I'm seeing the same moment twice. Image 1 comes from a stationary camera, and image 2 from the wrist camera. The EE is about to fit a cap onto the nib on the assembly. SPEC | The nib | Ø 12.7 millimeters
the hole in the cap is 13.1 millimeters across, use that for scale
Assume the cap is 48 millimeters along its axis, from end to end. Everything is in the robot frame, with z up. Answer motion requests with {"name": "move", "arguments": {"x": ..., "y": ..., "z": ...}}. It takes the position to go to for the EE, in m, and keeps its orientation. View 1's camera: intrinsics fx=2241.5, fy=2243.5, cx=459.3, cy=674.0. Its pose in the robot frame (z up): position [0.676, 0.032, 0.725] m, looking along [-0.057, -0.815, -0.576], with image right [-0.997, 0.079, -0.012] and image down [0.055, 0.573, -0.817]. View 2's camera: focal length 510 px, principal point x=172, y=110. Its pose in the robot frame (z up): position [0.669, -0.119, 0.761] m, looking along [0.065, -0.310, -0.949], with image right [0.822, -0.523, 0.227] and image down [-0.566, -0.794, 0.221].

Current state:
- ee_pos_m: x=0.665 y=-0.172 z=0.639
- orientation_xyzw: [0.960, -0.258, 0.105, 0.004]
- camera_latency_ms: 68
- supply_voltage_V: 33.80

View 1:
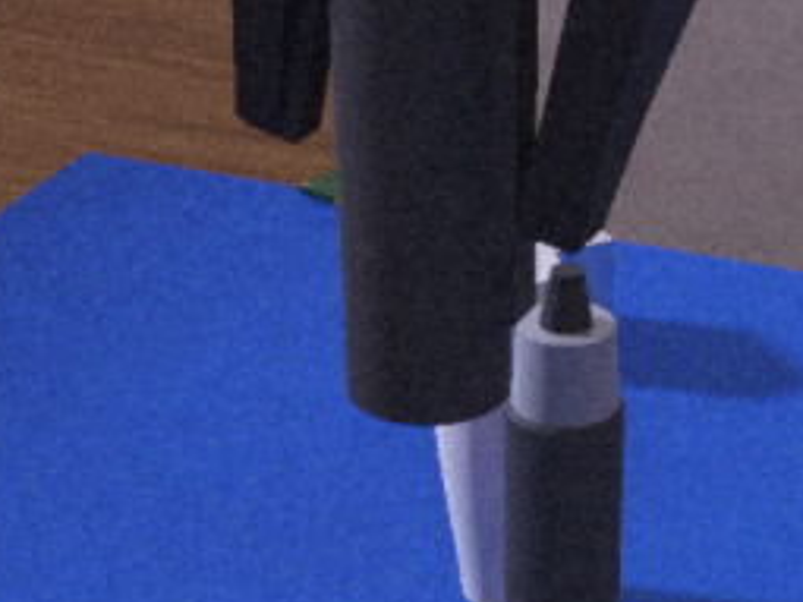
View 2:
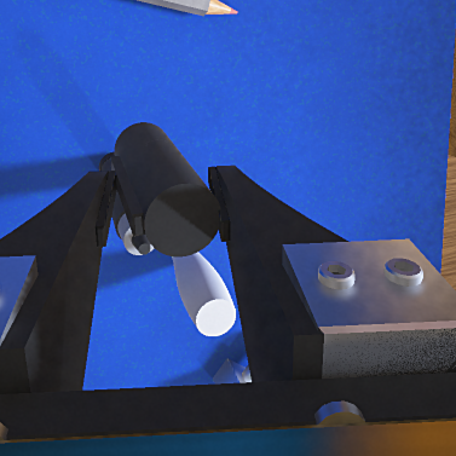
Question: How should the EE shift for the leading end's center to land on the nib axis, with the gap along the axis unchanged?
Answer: {"name": "move", "arguments": {"x": 0.647, "y": -0.200, "z": 0.639}}

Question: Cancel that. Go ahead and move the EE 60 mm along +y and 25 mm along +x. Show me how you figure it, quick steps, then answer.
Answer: Now at x=0.665 y=-0.172 z=0.639
Move by x=0.025 y=0.060 z=0.000
x: 0.665 + 0.025 = 0.690
y: -0.172 + 0.060 = -0.112
z: 0.639 + 0.000 = 0.639
Answer: {"name": "move", "arguments": {"x": 0.690, "y": -0.112, "z": 0.639}}

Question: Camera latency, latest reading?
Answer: 68 ms
